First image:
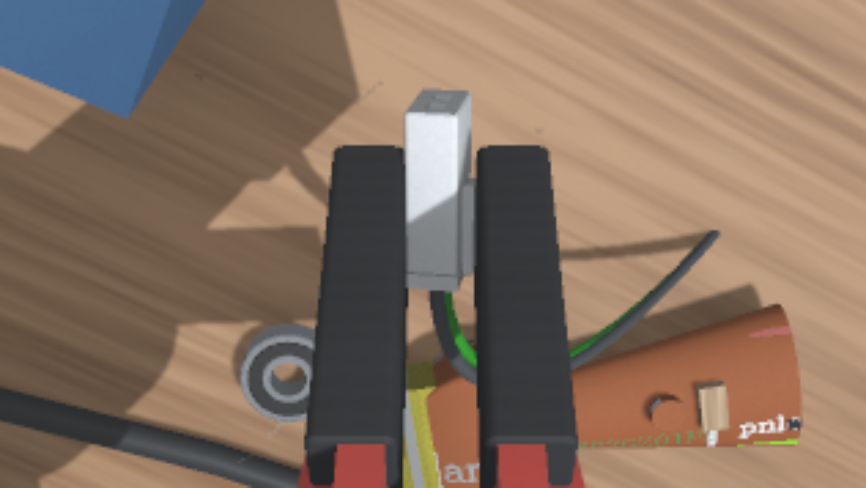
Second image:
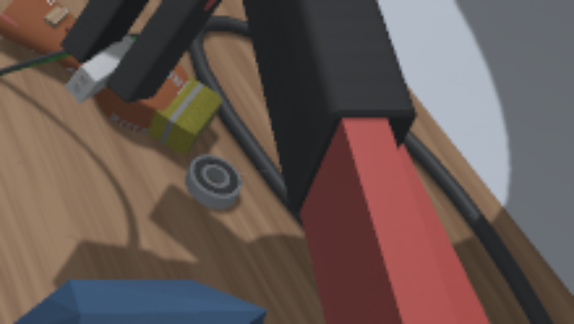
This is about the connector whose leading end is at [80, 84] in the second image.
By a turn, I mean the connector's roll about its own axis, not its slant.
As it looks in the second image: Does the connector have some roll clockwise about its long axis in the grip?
yes
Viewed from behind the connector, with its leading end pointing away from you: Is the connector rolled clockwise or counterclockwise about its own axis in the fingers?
counterclockwise
